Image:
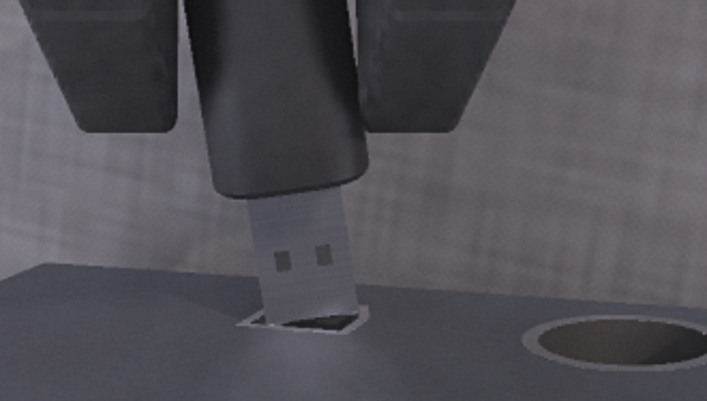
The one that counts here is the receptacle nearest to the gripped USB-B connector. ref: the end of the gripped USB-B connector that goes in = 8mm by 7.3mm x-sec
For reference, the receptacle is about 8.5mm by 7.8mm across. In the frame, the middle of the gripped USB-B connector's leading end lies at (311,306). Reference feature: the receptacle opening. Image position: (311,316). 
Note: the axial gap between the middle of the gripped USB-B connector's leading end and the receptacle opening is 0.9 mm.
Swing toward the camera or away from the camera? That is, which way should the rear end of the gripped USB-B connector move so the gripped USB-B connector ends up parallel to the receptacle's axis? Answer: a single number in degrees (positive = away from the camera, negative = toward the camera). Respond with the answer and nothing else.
6
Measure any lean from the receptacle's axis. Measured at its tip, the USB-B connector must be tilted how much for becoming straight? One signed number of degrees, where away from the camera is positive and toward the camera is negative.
-6°
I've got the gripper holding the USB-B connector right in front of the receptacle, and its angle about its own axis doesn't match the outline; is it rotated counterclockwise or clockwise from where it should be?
It's rotated 24° counterclockwise from where it should be.
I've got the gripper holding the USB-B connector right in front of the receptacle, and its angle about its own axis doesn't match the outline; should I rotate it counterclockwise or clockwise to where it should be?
Rotate it 24° clockwise.
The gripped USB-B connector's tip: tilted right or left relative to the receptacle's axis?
right
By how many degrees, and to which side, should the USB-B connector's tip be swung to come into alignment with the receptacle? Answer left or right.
7 degrees, left
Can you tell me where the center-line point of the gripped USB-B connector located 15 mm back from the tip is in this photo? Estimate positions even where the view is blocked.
(286,142)
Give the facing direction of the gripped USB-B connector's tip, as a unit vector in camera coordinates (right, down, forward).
[0.15, 0.96, 0.26]
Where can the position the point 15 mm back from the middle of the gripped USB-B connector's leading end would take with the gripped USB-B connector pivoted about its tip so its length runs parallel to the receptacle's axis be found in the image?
(306,137)
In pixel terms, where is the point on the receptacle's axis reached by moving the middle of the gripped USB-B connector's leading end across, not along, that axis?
(310,306)
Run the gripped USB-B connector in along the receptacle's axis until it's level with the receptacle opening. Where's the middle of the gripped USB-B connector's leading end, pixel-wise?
(311,316)
